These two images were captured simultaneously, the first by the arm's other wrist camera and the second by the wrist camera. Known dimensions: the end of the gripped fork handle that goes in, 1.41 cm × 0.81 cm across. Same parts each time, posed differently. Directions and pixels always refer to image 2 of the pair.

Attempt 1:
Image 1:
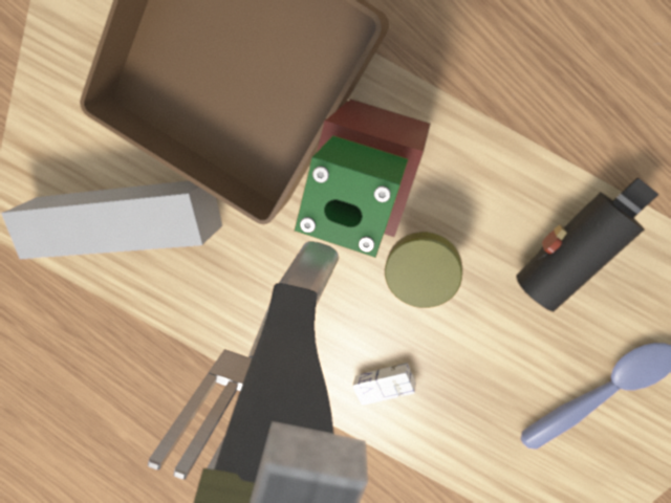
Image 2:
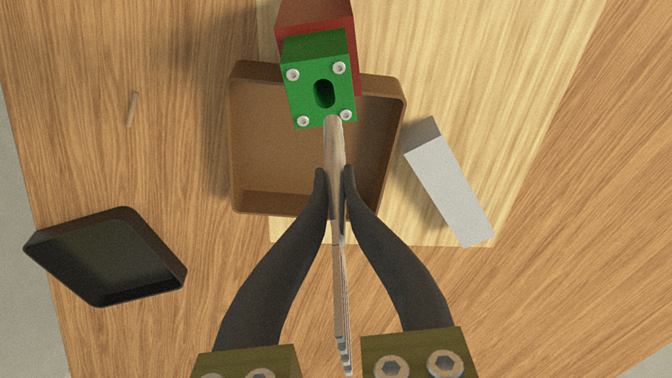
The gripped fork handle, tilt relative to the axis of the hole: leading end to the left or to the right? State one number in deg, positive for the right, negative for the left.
0
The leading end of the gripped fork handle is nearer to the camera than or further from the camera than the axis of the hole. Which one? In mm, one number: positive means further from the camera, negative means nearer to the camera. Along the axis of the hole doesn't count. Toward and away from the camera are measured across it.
+0.4
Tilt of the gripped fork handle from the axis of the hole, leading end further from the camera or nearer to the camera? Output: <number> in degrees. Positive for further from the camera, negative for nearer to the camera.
0
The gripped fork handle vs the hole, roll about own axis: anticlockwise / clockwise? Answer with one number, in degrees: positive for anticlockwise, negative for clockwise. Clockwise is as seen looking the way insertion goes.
0
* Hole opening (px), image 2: (324, 94)
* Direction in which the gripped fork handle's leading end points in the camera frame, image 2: [-0.03, -0.63, 0.78]

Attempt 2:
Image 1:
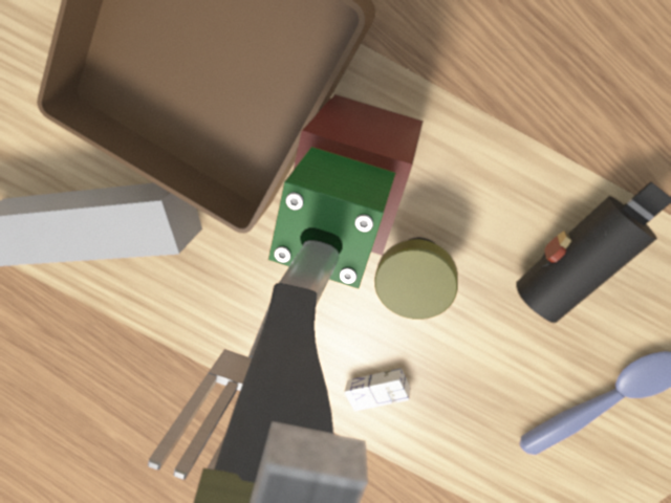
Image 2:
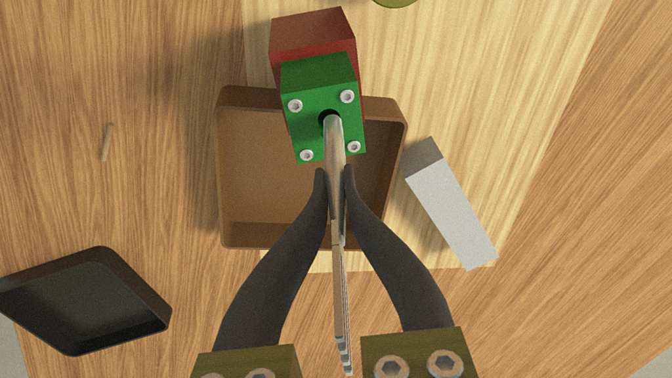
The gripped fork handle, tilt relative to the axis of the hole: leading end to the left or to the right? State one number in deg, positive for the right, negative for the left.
+4
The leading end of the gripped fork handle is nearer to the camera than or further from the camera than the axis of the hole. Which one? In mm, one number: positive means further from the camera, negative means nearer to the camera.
-1.3
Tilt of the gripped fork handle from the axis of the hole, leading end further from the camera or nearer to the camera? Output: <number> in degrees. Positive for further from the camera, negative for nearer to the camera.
-1
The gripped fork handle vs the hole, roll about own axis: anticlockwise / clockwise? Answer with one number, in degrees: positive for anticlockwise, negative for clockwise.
0
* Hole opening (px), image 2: (330, 125)
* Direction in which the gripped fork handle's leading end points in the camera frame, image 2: [-0.03, -0.63, 0.78]
